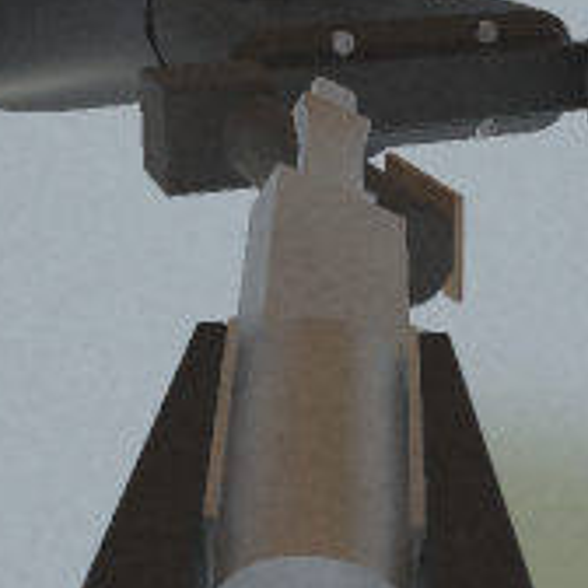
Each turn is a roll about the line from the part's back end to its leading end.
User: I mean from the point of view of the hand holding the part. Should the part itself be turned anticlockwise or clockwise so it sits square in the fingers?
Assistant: Anticlockwise
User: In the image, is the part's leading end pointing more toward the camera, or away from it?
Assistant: Away
